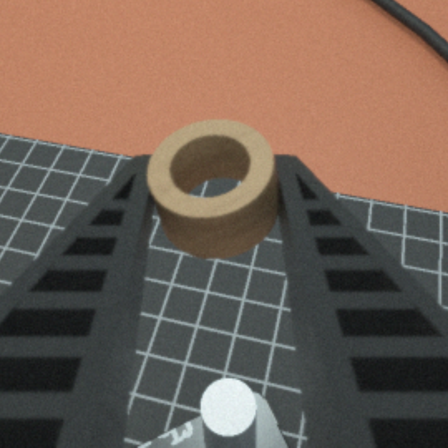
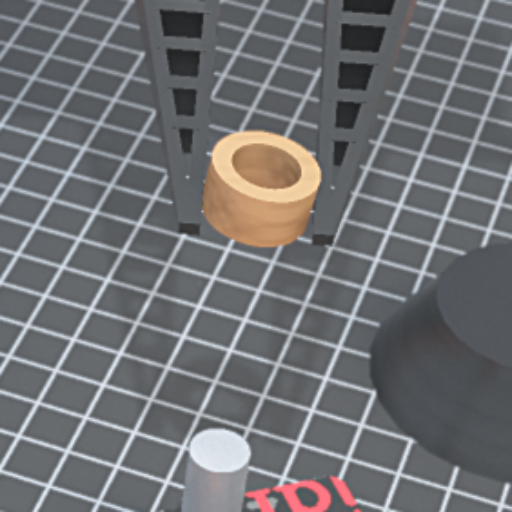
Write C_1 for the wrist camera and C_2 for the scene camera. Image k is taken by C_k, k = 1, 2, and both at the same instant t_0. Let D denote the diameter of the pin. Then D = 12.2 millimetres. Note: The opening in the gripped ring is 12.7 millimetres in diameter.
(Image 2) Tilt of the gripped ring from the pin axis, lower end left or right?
left
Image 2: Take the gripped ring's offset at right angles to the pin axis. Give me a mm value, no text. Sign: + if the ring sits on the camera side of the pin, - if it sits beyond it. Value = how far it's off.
3.8
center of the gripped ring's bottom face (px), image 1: (219, 208)
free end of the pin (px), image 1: (228, 406)
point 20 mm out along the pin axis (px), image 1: (225, 361)
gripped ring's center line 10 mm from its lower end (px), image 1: (210, 167)
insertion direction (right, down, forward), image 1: [0.04, 0.77, 0.63]
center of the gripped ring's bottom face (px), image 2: (253, 211)
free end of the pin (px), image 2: (219, 450)
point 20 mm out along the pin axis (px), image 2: (230, 377)
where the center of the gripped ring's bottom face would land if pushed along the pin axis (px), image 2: (217, 463)
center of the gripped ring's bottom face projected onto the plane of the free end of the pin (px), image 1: (229, 388)
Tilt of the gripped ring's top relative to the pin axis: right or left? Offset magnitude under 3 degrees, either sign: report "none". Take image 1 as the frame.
left
